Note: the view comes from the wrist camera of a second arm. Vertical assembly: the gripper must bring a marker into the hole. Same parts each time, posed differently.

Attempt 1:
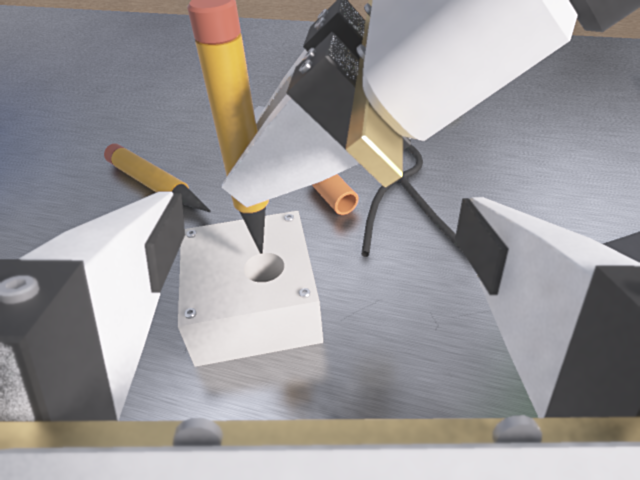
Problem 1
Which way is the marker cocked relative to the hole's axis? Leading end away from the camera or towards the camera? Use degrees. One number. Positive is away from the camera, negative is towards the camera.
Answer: 0.0
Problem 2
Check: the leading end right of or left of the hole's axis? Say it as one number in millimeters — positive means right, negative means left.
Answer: 0.0
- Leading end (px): (261, 253)
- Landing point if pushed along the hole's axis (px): (264, 267)
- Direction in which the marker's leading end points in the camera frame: [0.06, 0.72, 0.69]

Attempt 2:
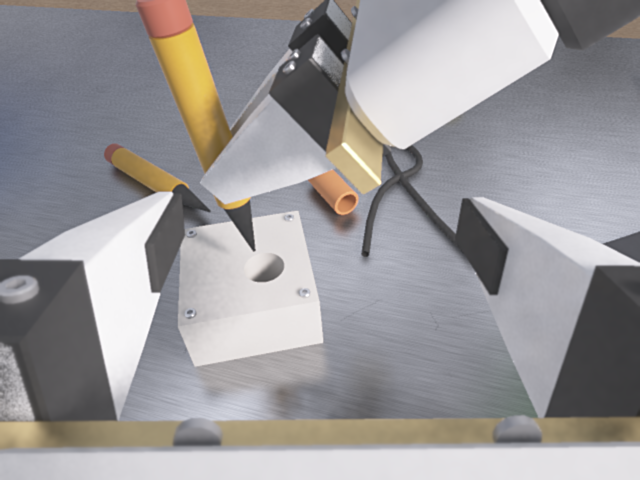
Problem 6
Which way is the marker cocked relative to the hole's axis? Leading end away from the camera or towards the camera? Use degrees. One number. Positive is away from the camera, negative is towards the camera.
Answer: -3.1
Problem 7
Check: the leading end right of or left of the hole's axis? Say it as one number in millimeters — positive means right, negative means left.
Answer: -2.9
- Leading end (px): (254, 250)
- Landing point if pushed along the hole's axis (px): (258, 270)
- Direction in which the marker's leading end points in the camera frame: [0.18, 0.73, 0.66]

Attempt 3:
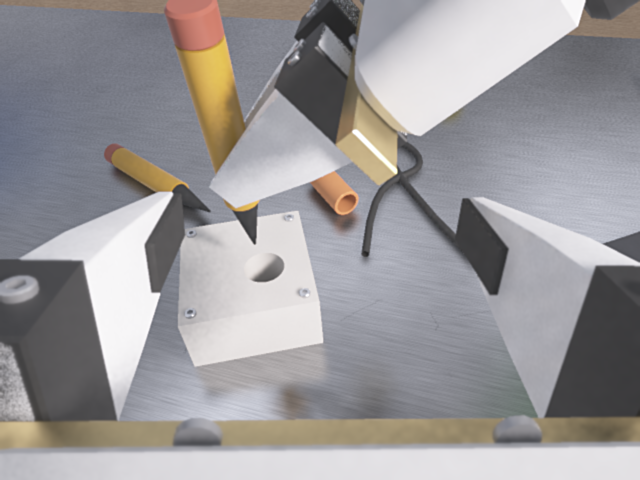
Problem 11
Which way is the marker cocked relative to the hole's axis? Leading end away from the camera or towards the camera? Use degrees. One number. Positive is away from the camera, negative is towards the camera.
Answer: 8.0
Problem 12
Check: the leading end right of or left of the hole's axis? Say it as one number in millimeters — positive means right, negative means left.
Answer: -2.0
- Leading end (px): (254, 243)
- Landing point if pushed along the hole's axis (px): (259, 267)
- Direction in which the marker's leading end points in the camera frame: [0.06, 0.62, 0.78]

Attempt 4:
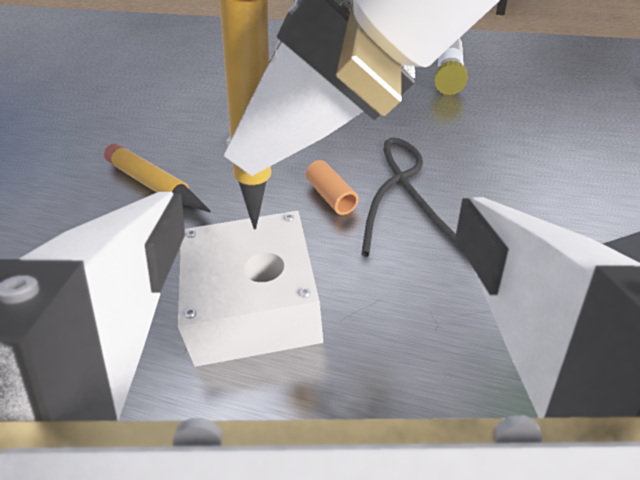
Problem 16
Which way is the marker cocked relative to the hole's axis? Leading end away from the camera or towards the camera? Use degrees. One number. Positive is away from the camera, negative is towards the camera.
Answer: 2.3
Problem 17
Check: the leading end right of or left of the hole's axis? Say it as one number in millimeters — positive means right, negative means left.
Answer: -0.7
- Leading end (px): (254, 228)
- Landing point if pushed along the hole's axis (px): (261, 263)
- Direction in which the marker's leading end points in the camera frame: [-0.06, 0.72, 0.70]

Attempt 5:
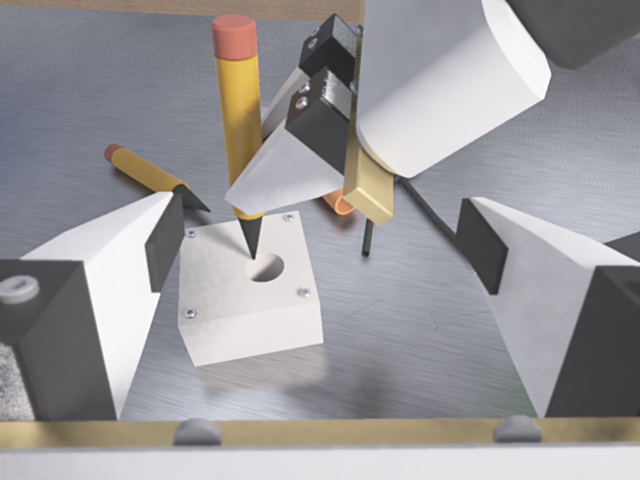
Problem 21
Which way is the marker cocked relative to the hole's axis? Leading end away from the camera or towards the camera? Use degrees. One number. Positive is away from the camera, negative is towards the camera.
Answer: -1.0
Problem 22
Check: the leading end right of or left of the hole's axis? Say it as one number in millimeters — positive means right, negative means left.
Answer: -4.0
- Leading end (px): (253, 259)
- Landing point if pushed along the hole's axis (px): (254, 259)
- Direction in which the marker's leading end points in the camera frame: [-0.02, 0.75, 0.66]

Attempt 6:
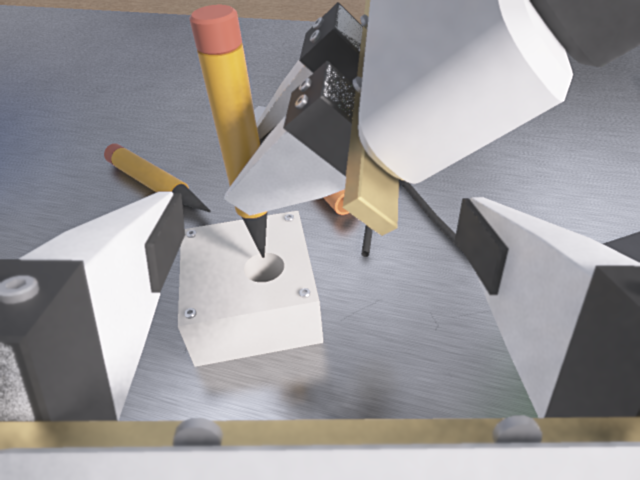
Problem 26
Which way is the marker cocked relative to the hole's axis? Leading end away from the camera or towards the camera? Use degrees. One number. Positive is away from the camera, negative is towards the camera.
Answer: 0.1
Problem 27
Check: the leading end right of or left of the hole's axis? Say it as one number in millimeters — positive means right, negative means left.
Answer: 0.5
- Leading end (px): (263, 257)
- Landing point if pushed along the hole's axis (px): (265, 266)
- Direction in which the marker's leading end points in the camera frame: [0.07, 0.72, 0.69]

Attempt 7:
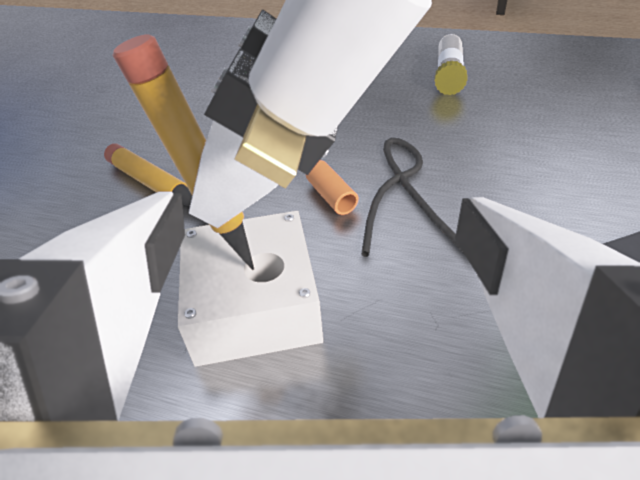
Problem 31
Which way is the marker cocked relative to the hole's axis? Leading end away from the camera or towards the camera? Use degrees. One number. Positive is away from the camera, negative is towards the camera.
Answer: -4.2
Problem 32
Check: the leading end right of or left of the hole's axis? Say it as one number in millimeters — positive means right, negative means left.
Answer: -5.3
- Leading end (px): (253, 269)
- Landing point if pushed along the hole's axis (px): (253, 269)
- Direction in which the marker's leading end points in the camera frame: [0.27, 0.71, 0.65]

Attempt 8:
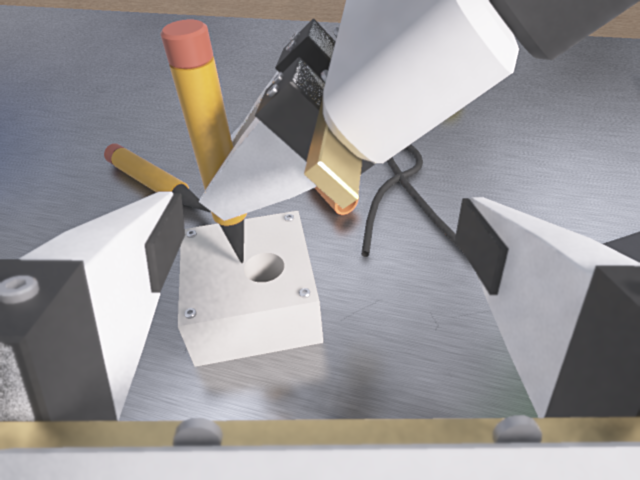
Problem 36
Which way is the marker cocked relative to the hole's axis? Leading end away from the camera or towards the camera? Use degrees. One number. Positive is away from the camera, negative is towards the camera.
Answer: 0.6
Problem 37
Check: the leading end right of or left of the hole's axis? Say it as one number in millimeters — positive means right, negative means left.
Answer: -9.6
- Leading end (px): (242, 262)
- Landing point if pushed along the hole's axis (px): (242, 265)
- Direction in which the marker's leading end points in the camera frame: [0.06, 0.72, 0.70]
